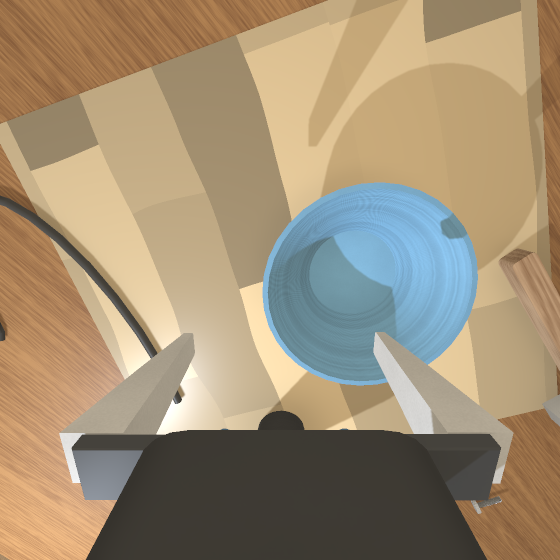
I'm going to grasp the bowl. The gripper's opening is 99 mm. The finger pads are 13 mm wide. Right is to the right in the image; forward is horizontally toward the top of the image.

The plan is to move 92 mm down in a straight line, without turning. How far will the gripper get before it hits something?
About 83 mm
